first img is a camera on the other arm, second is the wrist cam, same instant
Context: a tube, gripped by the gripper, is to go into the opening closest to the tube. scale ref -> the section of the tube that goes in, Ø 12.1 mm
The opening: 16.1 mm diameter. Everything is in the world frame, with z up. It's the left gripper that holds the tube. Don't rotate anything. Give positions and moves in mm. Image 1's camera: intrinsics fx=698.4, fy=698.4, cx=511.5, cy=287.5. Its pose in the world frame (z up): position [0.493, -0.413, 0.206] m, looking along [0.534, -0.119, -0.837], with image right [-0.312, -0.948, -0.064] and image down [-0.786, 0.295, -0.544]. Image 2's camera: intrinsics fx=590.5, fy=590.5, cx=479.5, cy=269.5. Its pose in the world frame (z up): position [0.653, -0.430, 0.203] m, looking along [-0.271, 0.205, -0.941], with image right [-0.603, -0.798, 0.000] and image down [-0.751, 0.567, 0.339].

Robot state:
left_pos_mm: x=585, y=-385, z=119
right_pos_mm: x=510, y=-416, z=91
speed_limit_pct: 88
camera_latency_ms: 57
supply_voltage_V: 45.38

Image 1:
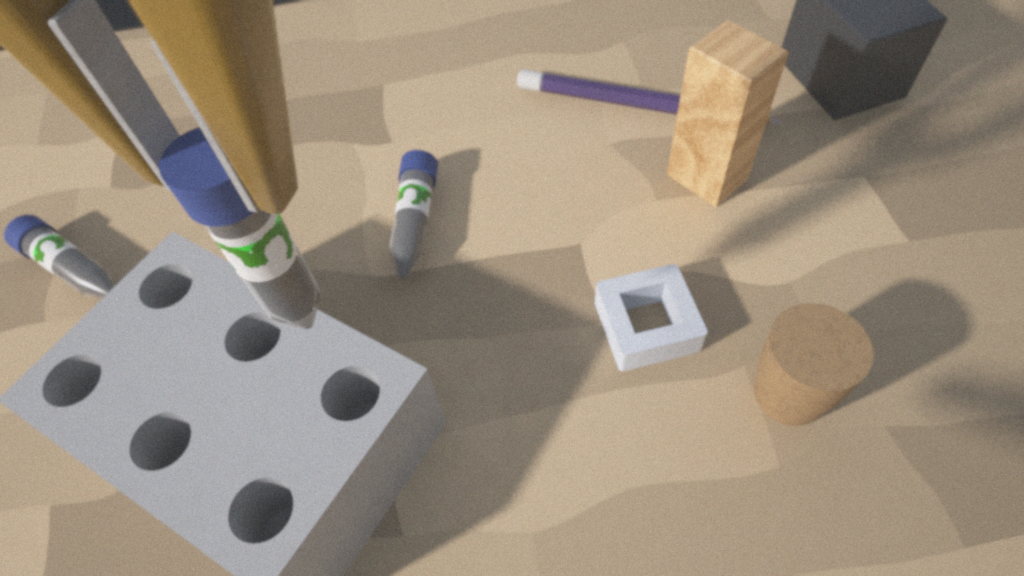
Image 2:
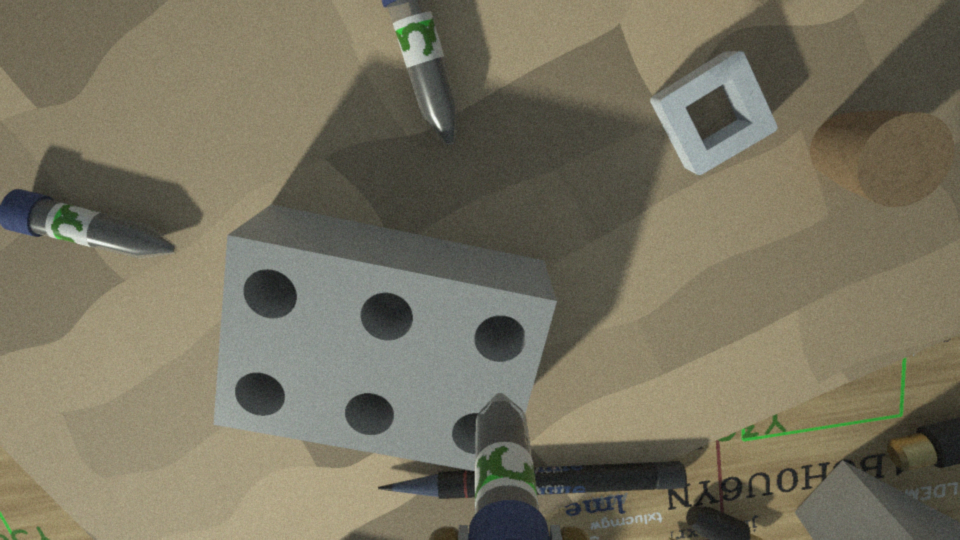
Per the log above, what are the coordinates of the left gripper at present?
x=585, y=-385, z=119
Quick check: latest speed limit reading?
88%
